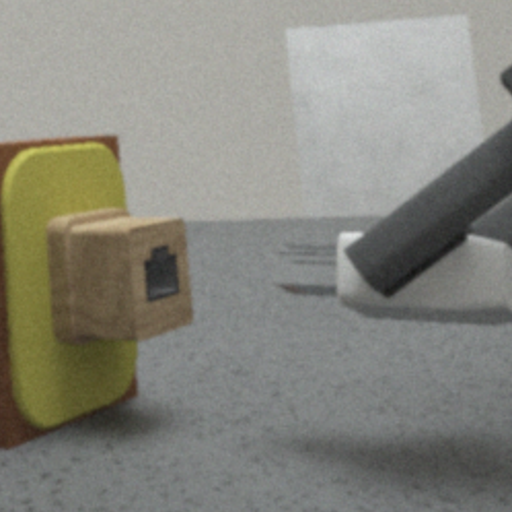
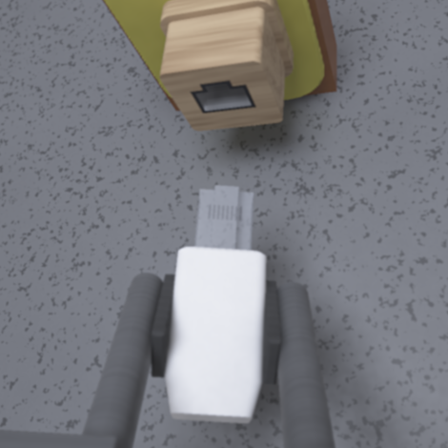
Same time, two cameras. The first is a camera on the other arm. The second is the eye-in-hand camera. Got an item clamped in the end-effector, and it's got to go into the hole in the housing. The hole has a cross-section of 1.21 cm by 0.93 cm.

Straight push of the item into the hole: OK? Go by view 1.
Not yet. Turn the item 20 degrees anticlockwise, as seen from its back end. Shift the item 2.1 mm toward the bottom of the picture and 3.4 mm nearer to the camera. Then guide it straight in.
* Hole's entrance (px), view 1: [161, 277]
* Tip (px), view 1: [283, 273]
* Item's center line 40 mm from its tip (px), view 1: [481, 280]
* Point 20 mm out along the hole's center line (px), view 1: [242, 281]
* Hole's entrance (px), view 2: [223, 99]
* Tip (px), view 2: [226, 196]
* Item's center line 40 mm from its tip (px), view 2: [213, 384]
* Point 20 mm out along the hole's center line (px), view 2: [216, 170]
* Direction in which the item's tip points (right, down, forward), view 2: [0.05, -0.90, 0.44]
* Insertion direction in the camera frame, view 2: [0.08, -0.90, 0.43]
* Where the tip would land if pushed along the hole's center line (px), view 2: [236, 93]
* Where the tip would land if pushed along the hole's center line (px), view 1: [169, 268]
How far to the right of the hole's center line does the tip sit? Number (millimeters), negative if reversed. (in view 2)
2.9
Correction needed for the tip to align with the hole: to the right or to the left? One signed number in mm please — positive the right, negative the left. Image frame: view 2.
-2.9
